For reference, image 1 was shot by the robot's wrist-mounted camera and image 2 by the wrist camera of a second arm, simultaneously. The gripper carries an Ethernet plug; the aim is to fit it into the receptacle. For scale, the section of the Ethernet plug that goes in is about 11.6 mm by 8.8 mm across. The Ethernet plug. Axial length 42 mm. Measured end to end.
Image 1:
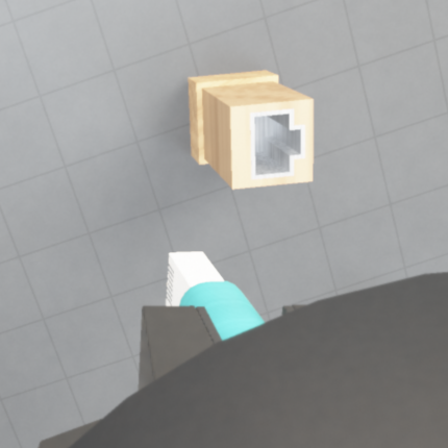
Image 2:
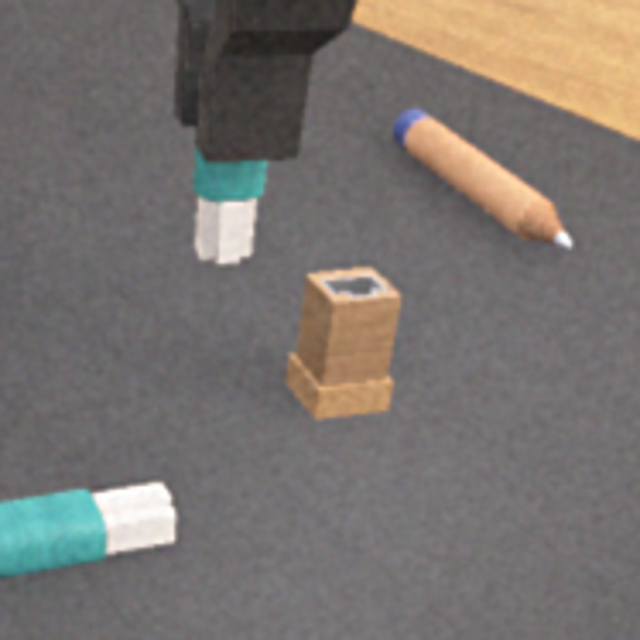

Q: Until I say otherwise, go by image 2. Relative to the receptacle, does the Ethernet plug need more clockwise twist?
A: No.
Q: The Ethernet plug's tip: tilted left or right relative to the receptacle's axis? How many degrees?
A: 0°
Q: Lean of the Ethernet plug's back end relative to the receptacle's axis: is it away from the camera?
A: No
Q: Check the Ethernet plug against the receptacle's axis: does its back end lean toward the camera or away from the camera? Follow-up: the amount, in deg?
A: 4° toward
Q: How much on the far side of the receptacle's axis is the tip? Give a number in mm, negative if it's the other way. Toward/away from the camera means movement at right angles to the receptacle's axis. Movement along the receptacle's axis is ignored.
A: +6.4
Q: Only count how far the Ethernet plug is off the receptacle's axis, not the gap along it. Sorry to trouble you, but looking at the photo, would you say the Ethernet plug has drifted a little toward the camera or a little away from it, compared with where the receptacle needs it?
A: away
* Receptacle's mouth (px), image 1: [272, 144]
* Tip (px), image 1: [183, 278]
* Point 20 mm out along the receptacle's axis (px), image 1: [316, 176]
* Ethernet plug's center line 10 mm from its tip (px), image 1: [199, 304]
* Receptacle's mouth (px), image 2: [353, 285]
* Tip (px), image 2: [222, 252]
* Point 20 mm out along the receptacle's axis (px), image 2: [366, 200]
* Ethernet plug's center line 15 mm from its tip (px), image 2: [227, 191]
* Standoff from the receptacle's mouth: 2.3 mm
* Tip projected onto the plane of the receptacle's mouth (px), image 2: [221, 261]
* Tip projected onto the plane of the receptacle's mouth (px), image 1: [180, 273]
